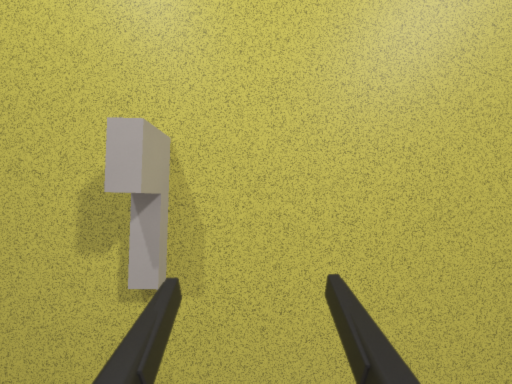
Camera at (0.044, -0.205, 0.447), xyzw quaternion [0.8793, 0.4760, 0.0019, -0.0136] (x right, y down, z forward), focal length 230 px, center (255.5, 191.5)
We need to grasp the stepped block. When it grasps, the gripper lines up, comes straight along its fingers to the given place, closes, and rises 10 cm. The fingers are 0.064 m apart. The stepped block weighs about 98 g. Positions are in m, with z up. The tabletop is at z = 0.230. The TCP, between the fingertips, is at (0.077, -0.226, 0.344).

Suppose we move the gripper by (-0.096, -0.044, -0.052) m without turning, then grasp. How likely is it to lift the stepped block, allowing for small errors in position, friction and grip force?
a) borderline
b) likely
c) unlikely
c

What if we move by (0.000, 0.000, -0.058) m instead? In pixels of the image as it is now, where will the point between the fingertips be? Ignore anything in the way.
(253, 253)

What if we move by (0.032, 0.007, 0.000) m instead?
(305, 337)

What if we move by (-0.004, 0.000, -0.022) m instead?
(249, 264)

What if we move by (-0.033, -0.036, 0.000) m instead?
(144, 267)
